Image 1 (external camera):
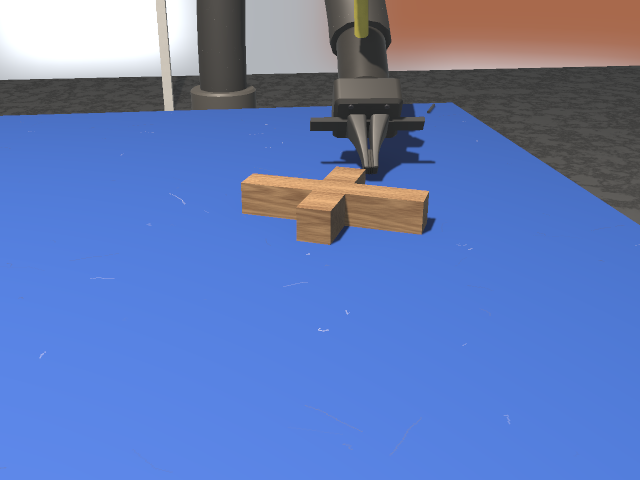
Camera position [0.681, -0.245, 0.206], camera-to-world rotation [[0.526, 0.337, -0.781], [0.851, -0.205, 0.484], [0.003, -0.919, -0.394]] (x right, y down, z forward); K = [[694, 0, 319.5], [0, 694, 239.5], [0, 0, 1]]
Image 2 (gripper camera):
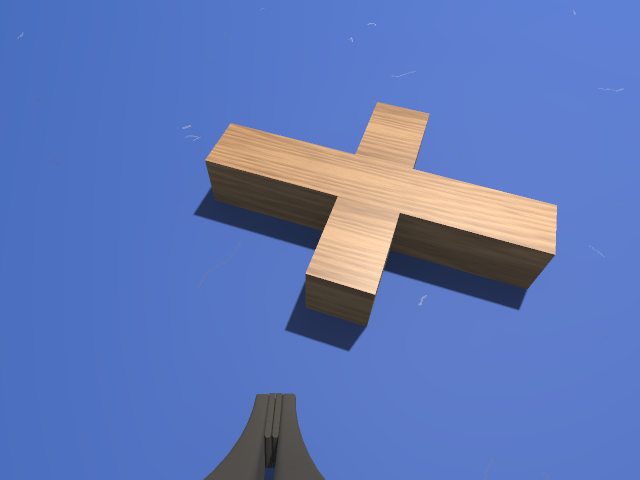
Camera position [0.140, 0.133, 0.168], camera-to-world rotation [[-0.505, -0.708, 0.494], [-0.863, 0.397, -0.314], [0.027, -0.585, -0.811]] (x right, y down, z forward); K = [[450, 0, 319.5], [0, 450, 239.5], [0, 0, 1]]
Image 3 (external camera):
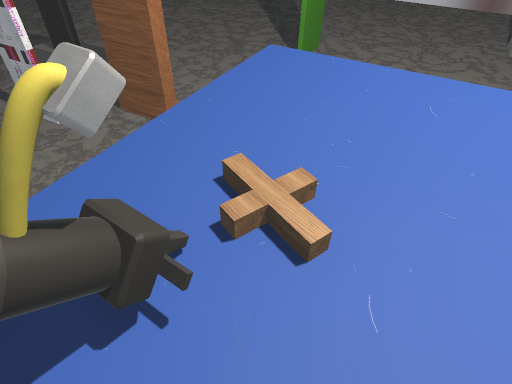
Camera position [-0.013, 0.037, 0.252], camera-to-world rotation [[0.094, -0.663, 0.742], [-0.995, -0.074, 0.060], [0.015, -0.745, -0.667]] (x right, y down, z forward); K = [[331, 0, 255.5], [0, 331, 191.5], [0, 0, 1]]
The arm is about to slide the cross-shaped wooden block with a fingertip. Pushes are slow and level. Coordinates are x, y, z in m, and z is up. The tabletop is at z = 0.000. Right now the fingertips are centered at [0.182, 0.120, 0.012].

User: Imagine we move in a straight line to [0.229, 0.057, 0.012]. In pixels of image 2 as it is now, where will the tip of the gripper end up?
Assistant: [358, 235]

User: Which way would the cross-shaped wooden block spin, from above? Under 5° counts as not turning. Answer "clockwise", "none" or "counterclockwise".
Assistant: none
